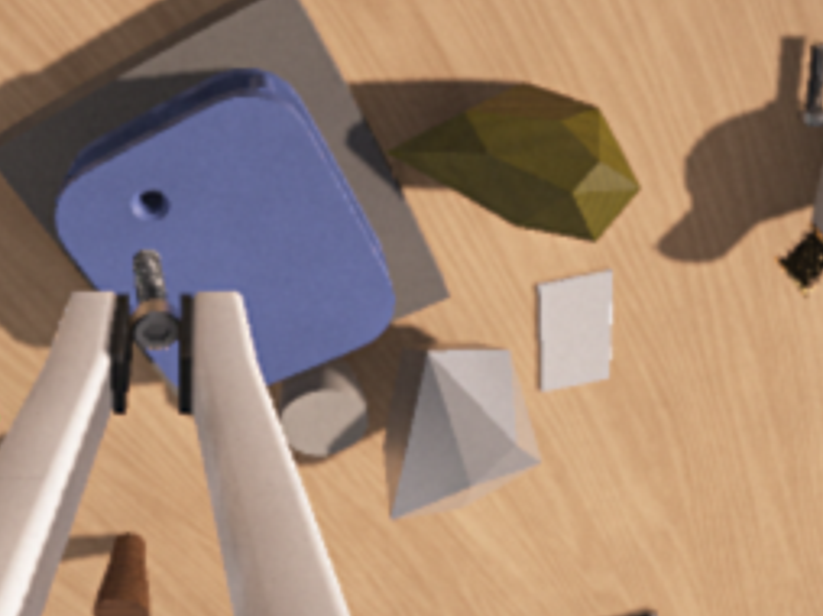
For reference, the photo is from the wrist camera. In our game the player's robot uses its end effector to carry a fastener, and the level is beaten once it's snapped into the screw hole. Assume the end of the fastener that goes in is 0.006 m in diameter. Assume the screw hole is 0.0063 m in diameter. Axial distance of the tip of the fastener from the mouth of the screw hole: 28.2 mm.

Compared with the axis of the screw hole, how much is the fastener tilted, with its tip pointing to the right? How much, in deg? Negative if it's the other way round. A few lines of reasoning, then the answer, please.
Tip at (146, 260)
20 mm back along its center line: (154, 319)
If it were straight, that would be at (138, 318)
The difference has a component of 16.9 px to the right
At about 5.3 px/mm, that's 16.9 / 5.3 = 3.2 mm
Its tail end leans asin(3.2 / 20) = 9° that way, so its tip points to the left
=> -9
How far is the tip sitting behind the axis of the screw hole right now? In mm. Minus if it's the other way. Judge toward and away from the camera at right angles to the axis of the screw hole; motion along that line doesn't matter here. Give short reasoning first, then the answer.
Tip at (146, 260), screw hole at (150, 205)
Gap along the axis ≈ 28.2 mm
Pushed straight in, it lands at (155, 194)
Its miss has a component of 11.4 px toward the viewer
Scale that way ≈ 3.69 px/mm
Offset = 11.4 / 3.69 = 3.1 mm
=> -3.1
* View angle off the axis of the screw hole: 30 degrees
